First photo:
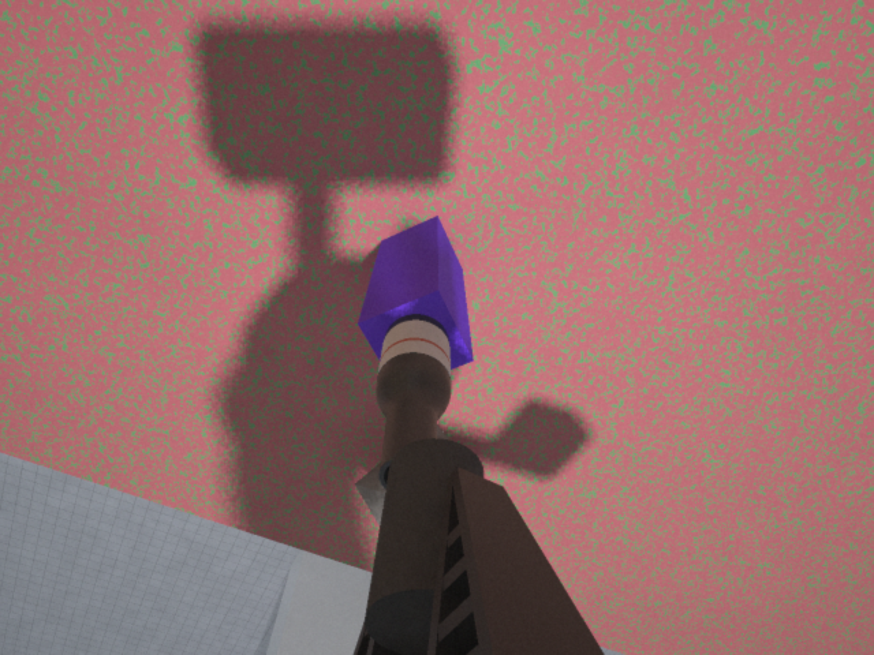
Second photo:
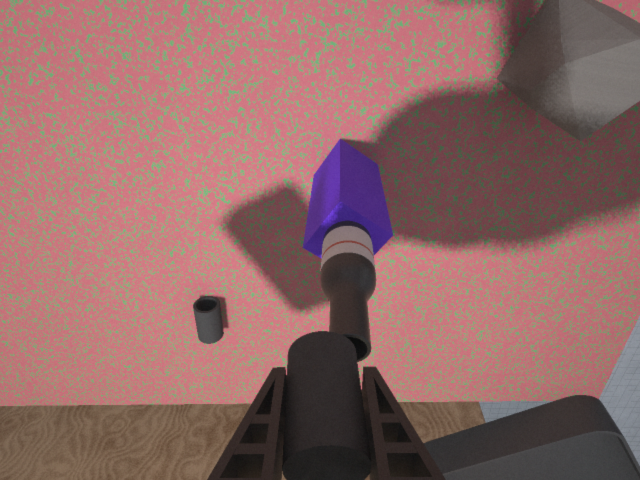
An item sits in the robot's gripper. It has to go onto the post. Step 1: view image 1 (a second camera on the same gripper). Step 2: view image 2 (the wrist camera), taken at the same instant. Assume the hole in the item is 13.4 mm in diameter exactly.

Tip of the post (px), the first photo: [407, 477]
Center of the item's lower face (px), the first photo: [436, 472]
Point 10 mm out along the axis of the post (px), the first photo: [405, 518]
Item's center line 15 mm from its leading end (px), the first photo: [432, 543]
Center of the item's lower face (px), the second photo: [321, 354]
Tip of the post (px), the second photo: [349, 349]
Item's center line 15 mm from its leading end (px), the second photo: [324, 407]
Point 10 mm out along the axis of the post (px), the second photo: [350, 381]
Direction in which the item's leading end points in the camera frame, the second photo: [-0.03, -0.54, 0.84]
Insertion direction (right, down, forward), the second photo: [0.05, -0.54, 0.84]
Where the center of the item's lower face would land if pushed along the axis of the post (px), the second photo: [322, 342]
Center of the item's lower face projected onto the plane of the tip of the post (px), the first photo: [436, 457]

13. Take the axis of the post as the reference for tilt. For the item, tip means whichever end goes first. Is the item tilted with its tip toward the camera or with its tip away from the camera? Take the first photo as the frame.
It's tilted 4° with its tip toward the camera.

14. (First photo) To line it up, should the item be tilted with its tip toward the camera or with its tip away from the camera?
Tilt it 4° with its tip away from the camera.

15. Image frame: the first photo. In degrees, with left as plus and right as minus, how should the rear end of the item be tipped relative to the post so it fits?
-3°

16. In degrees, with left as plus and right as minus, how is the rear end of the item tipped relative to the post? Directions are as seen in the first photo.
+3°

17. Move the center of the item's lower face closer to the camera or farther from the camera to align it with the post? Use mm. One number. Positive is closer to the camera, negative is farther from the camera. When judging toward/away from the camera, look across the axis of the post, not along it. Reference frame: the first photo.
-5.3

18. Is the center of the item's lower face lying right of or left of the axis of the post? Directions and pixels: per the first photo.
Right

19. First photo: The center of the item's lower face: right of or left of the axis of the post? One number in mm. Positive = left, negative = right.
-5.4

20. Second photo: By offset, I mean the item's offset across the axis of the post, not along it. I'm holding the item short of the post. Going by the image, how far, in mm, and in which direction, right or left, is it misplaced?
7.2 mm, left

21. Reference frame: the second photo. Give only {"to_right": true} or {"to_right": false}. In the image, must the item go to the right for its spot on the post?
{"to_right": true}
